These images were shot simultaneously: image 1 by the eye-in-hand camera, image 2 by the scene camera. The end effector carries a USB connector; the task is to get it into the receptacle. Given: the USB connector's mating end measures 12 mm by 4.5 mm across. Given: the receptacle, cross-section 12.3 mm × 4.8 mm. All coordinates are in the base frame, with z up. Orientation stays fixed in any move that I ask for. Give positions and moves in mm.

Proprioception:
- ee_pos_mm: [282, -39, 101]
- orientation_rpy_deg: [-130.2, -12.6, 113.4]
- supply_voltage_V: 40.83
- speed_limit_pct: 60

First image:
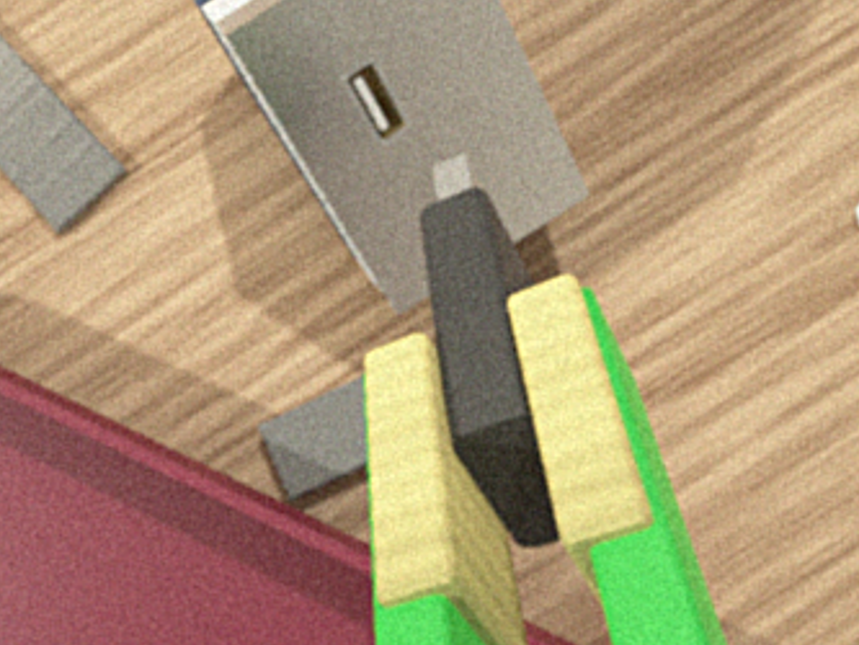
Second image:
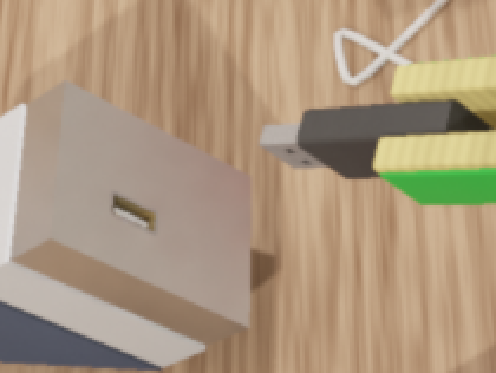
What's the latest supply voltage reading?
40.83 V
